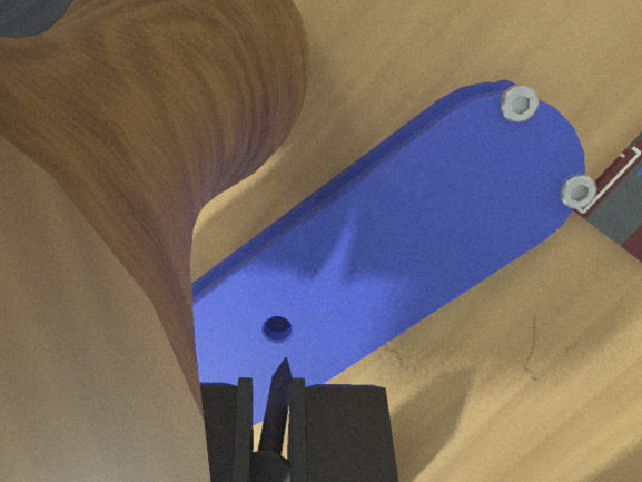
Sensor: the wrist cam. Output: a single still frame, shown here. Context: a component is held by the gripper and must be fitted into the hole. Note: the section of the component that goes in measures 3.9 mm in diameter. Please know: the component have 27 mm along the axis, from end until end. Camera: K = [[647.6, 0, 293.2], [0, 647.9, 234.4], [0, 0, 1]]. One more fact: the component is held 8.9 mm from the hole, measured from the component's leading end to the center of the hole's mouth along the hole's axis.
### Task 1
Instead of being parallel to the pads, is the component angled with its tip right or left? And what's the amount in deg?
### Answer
Right, 6.8°
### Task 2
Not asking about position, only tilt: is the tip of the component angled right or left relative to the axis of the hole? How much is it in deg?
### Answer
Right, 4.2°
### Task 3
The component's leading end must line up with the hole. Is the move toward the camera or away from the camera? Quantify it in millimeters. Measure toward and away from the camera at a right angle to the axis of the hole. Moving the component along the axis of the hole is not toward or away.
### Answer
Toward, 0.8 mm
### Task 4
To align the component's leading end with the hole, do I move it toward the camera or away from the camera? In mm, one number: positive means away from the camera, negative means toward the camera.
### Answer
-0.8
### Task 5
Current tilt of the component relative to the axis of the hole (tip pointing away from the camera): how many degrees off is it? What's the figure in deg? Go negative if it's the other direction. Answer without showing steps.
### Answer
-7.1
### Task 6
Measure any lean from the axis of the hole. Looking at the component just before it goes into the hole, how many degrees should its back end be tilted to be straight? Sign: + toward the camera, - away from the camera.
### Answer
+7.1°
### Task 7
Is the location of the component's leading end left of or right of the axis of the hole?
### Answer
Right
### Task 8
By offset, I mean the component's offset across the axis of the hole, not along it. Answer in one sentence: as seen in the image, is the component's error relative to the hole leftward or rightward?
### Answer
Its error is rightward.
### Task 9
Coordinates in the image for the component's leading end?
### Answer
[285, 358]
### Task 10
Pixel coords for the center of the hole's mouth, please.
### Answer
[277, 329]
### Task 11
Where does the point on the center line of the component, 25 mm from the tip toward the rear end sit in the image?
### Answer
[267, 463]
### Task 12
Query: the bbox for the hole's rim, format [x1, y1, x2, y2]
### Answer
[263, 317, 291, 341]
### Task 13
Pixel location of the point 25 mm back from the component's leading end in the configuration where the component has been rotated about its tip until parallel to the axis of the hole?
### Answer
[280, 449]
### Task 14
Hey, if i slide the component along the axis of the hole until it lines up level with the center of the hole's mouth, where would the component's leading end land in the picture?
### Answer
[287, 333]
